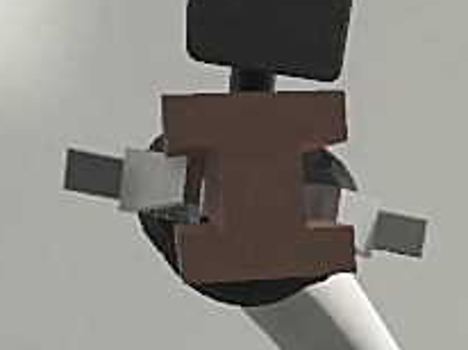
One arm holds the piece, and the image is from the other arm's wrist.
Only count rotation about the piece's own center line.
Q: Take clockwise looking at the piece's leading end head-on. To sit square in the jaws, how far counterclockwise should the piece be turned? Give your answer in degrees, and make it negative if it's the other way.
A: -13.6
